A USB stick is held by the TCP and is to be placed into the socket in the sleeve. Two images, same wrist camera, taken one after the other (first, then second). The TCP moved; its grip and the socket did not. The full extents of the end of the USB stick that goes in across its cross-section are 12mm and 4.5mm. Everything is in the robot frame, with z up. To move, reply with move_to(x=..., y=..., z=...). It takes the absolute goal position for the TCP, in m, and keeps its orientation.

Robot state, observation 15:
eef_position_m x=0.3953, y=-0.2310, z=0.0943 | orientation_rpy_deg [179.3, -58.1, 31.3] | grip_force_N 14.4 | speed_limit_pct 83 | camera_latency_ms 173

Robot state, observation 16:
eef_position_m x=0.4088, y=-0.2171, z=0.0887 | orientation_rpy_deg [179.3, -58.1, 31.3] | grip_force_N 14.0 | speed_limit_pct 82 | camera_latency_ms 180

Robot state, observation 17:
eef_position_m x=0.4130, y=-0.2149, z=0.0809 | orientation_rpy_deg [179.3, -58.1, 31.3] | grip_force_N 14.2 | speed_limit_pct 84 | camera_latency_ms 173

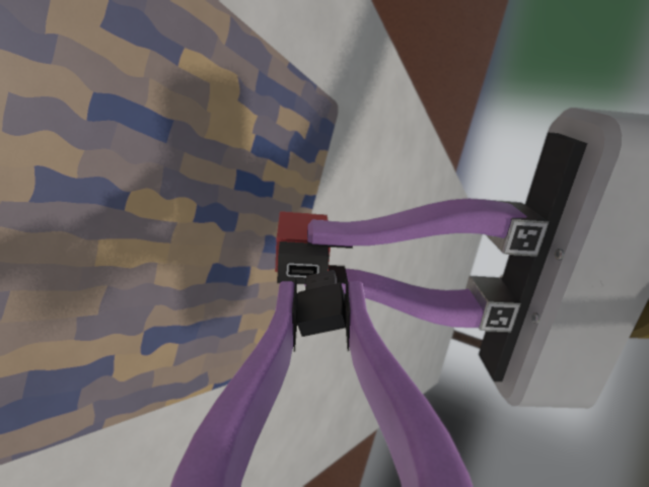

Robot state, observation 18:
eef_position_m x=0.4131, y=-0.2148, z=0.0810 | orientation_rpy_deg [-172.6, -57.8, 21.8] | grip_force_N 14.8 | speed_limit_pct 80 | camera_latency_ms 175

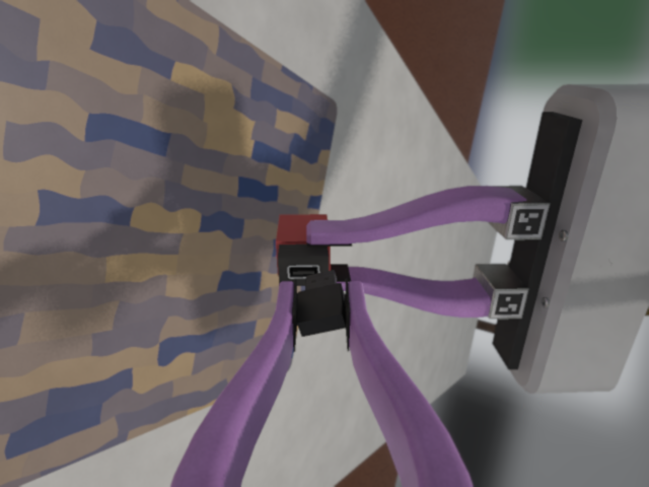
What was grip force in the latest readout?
14.8 N
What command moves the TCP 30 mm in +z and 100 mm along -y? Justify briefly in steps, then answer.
Now at x=0.4131, y=-0.2148, z=0.0810
Move by x=0.0000, y=-0.1000, z=0.0300
x: 0.4131 + 0.0000 = 0.4131
y: -0.2148 - 0.1000 = -0.3148
z: 0.0810 + 0.0300 = 0.1110
So: move_to(x=0.4131, y=-0.3148, z=0.1110)
